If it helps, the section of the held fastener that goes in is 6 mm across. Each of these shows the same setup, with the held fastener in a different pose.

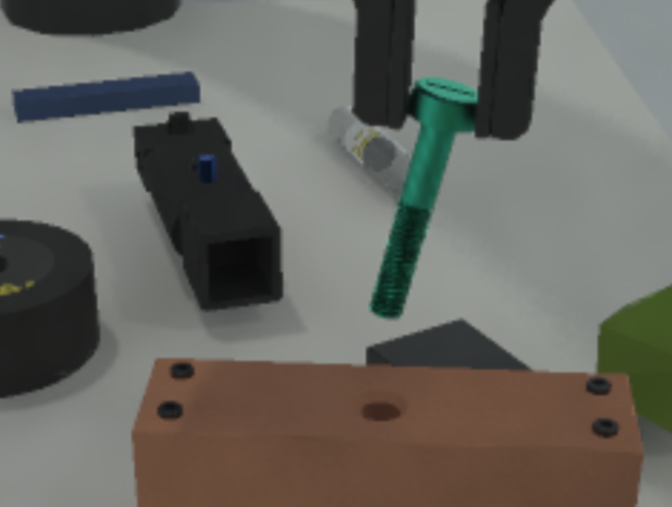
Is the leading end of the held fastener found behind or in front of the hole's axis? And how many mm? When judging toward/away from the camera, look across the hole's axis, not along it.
Behind, 13.5 mm
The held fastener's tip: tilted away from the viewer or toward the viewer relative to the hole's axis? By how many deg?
Toward, 3 degrees
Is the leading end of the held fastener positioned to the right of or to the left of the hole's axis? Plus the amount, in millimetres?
Right, 0.5 mm
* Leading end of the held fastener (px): [385, 311]

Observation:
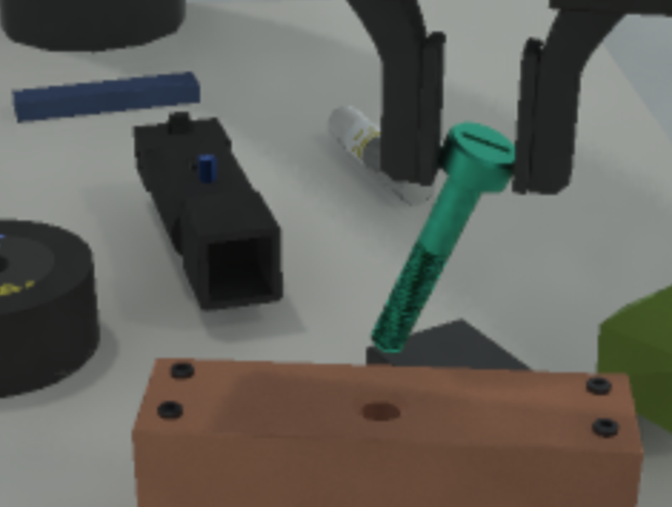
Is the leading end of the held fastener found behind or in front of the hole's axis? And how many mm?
Behind, 3.6 mm
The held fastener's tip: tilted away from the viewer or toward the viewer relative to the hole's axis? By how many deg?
Away, 8 degrees
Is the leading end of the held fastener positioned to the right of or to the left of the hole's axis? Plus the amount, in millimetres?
Right, 0.8 mm
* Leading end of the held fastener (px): [386, 341]

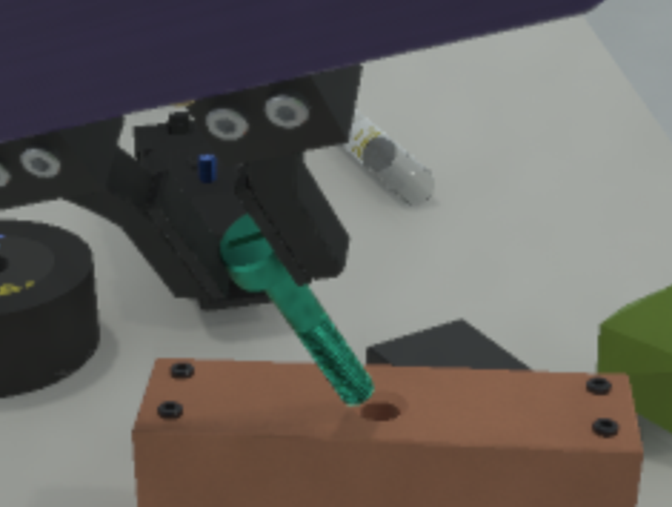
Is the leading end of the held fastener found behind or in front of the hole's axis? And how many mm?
In front, 2.4 mm
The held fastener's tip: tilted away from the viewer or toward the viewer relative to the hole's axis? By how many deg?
Away, 22 degrees
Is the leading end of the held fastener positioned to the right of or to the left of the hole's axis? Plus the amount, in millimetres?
Left, 3.6 mm
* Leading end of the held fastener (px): [357, 391]

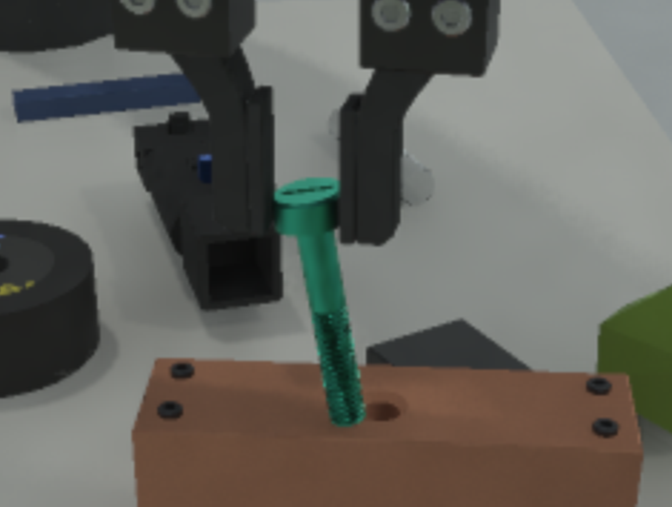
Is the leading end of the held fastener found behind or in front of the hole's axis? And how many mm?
In front, 5.0 mm
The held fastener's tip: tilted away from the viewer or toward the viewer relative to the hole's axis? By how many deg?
Toward, 2 degrees
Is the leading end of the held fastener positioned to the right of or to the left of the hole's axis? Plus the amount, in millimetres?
Left, 5.2 mm
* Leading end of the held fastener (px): [348, 418]

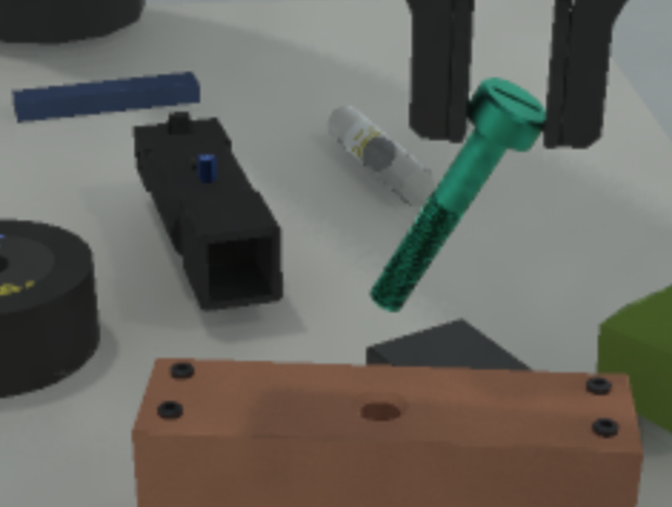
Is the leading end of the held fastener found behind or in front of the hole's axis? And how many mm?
Behind, 2.1 mm
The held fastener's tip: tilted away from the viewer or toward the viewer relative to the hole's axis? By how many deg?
Away, 6 degrees
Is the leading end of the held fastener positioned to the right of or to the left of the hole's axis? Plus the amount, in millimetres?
Right, 0.4 mm
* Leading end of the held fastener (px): [384, 300]

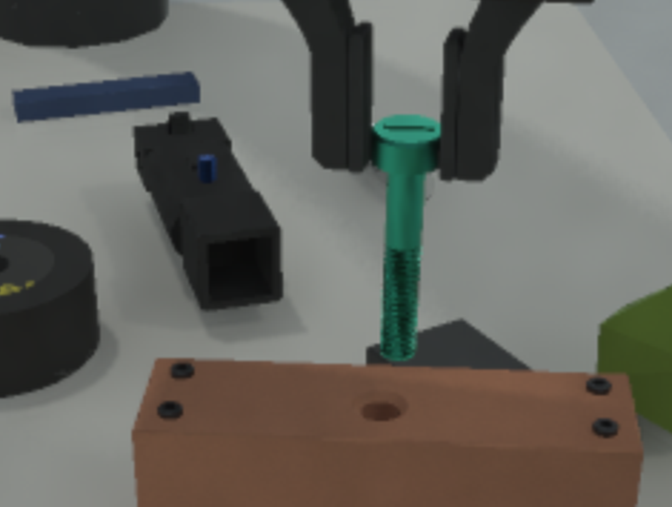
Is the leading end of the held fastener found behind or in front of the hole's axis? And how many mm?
Behind, 4.4 mm
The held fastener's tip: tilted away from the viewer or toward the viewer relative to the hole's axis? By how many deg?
Away, 3 degrees
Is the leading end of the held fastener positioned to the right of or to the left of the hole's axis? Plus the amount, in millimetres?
Right, 2.7 mm
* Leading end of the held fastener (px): [397, 351]

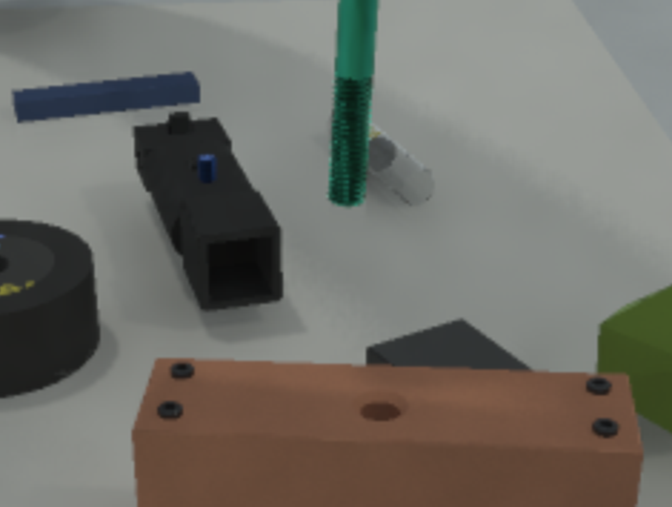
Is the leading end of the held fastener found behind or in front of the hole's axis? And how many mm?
Behind, 4.3 mm
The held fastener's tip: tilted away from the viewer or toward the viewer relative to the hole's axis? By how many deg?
Away, 1 degree
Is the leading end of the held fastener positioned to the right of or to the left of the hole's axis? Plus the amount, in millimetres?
Left, 5.9 mm
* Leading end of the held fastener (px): [346, 199]

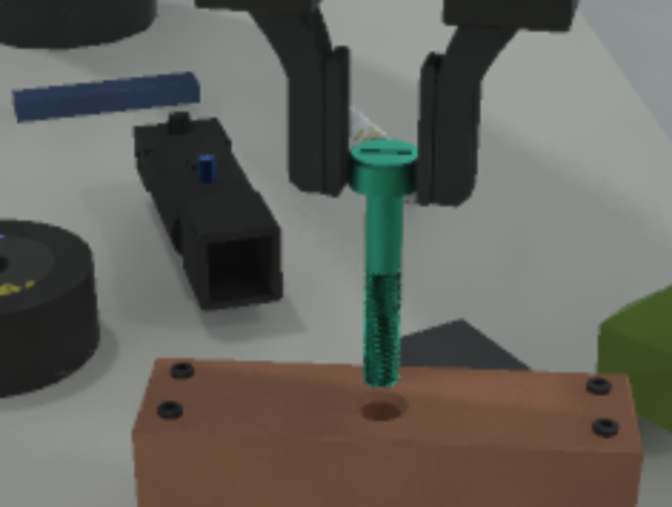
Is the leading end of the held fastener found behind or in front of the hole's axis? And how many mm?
0.0 mm
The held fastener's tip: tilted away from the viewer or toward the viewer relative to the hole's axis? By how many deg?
0 degrees
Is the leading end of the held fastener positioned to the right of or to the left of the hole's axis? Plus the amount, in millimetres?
0.0 mm
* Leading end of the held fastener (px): [380, 380]
